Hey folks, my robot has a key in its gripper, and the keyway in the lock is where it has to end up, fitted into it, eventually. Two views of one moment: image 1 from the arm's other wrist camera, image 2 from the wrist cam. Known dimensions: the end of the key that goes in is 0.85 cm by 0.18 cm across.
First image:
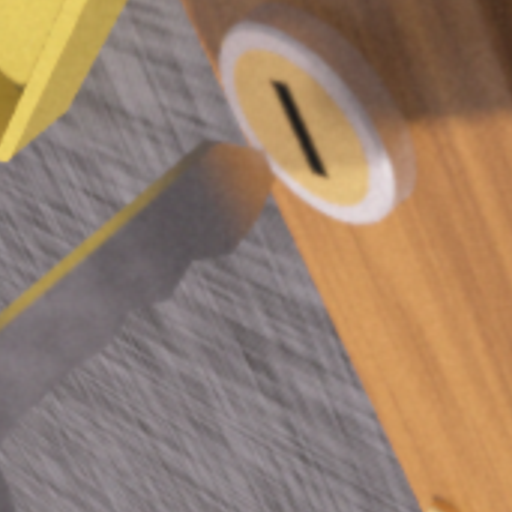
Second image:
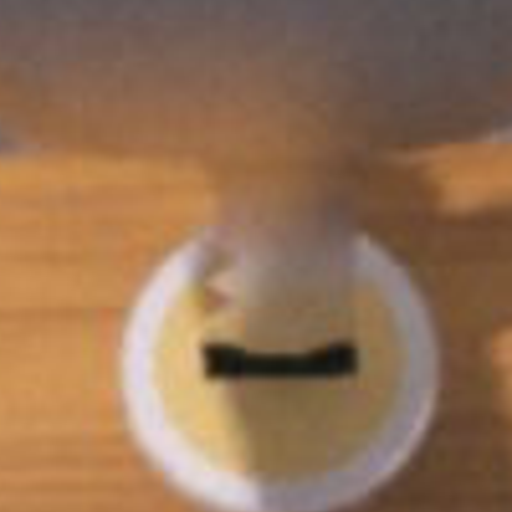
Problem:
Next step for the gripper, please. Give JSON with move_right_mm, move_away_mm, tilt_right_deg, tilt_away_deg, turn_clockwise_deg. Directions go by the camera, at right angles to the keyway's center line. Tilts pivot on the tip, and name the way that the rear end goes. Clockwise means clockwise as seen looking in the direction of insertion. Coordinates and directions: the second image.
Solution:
{"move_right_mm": 0.0, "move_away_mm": 0.0, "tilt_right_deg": 0, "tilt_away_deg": 0, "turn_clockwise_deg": 0}
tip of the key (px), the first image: (262, 161)
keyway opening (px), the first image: (300, 129)
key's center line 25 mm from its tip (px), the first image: (17, 372)
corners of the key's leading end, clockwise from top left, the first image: (249, 146), (263, 150), (276, 177), (261, 172)
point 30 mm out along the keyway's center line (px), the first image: (7, 381)
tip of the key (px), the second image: (278, 338)
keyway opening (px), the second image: (279, 360)
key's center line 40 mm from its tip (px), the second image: (260, 46)
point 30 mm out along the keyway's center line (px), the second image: (267, 166)
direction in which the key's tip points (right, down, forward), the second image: [-0.02, 0.36, 0.93]
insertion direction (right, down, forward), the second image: [-0.02, 0.36, 0.93]
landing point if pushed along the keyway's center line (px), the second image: (279, 360)
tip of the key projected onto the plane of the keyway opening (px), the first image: (300, 129)
